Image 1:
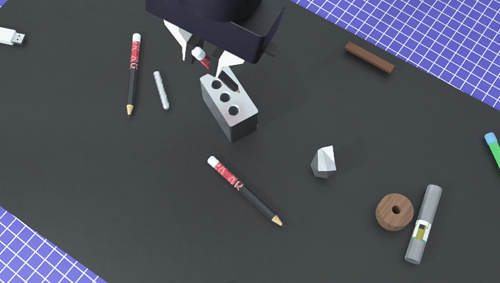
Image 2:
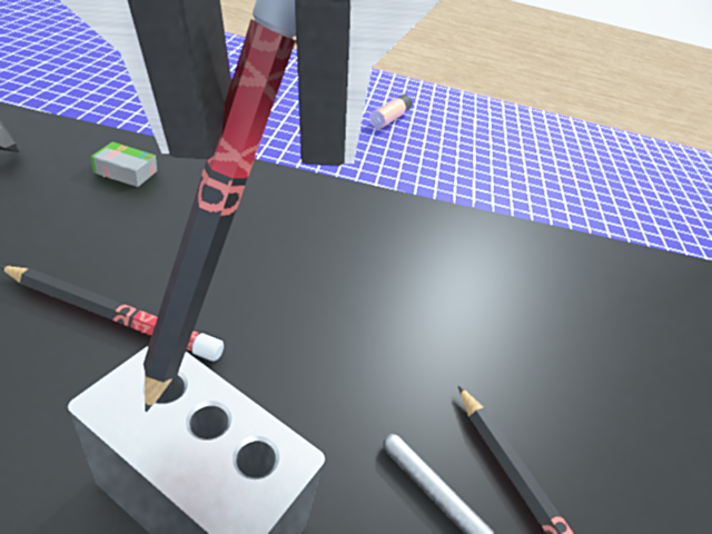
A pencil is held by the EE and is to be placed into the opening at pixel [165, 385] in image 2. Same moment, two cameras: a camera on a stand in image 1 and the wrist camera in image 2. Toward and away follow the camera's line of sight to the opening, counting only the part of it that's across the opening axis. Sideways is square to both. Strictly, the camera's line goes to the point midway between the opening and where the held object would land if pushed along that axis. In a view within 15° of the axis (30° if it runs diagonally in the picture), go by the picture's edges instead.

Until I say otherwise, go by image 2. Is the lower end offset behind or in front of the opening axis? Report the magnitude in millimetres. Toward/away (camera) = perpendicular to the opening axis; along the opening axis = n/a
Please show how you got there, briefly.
Image 2: lower end at (146, 410), opening at (165, 385)
Image 1: lower end at (239, 92), opening at (233, 110)
Let g be the gap along the axis, d the offset away from image 2's camera, and s the offset to the right in image 2
s ≈ -5.8 mm
In image 2 it looks -5.5 mm out along the axis: 0.58 g + 0.81 d + 0.02 s = -5.5
In image 1 it looks 17.8 mm out along the axis: 0.44 g - 0.89 d + 0.1 s = 17.8
Solving: g = 11.6 mm, d = -14.9 mm
Final answer: in front, 14.9 mm
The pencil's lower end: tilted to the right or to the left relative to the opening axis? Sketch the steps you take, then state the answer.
Lower end at (146, 410)
50 mm back along its center line: (200, 250)
If it were straight, that would be at (120, 270)
The difference has a component of 82.6 px to the right
At about 5.11 px/mm, that's 82.6 / 5.11 = 16.2 mm
Its tail end leans asin(16.2 / 50) = 19° that way, so its lower end points to the left
Final answer: left
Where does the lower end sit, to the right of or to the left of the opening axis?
left
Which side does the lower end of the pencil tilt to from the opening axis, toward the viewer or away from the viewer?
toward
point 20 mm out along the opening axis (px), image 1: (232, 101)
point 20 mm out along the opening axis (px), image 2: (159, 343)
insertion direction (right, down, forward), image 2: [-0.17, 0.73, 0.66]
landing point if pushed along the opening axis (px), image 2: (150, 434)
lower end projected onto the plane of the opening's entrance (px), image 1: (239, 97)
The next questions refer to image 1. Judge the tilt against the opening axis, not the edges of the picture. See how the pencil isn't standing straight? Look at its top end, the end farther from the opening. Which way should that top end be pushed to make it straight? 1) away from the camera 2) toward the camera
1
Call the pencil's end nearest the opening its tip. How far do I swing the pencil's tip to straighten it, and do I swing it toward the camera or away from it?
6°, toward the camera
